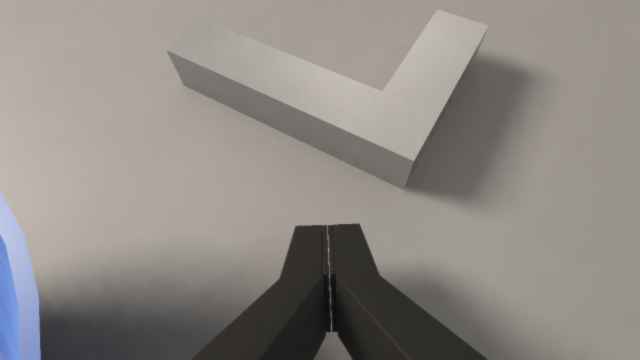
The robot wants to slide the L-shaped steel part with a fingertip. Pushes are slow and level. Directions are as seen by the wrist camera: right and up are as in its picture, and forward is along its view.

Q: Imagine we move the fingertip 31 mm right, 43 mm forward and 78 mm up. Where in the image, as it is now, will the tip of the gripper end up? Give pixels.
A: (398, 47)

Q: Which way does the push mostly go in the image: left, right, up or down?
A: up

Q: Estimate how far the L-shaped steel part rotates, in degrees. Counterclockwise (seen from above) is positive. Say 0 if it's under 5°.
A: 47
